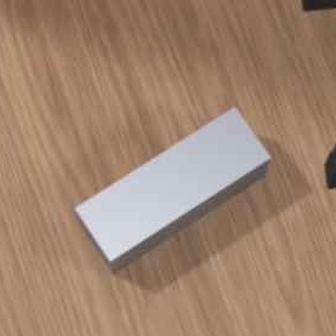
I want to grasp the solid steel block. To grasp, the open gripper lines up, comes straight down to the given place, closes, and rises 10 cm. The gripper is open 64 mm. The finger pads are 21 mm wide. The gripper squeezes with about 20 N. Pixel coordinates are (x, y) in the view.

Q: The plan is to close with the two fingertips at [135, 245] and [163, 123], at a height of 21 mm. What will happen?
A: A finger hits the solid steel block on the way in.
